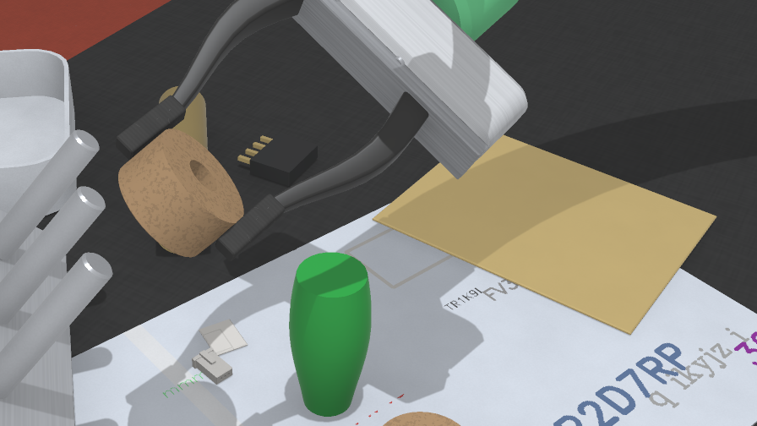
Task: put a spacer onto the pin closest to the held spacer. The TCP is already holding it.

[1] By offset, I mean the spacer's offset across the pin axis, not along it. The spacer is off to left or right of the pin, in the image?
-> Right
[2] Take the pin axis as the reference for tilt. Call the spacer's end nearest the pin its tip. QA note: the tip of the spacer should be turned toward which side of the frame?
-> Right
